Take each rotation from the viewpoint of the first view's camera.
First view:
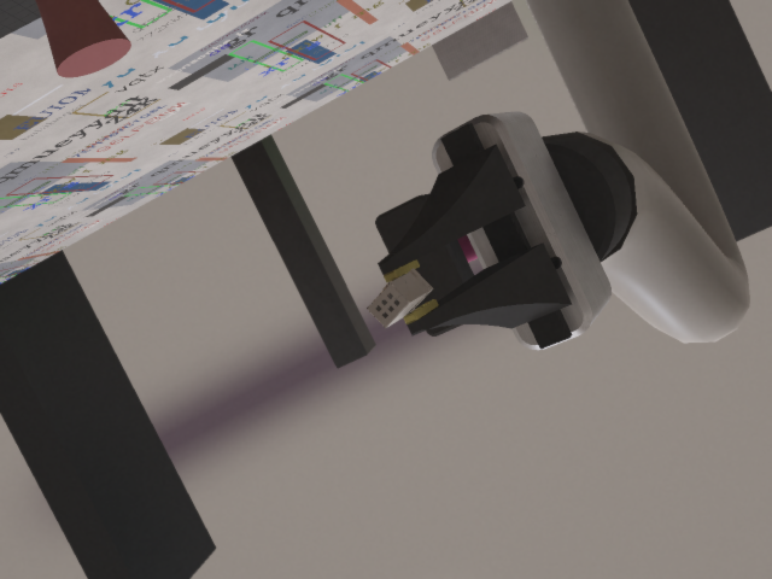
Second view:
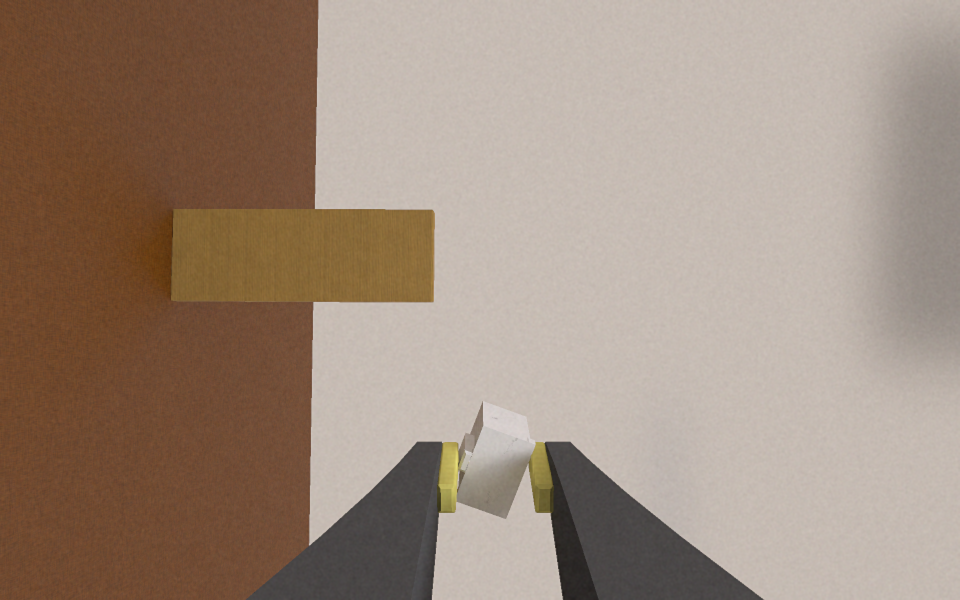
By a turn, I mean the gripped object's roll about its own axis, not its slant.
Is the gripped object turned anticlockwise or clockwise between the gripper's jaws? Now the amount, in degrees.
anticlockwise, 20.5 degrees
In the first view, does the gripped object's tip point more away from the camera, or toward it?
toward
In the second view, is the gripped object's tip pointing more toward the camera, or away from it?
away
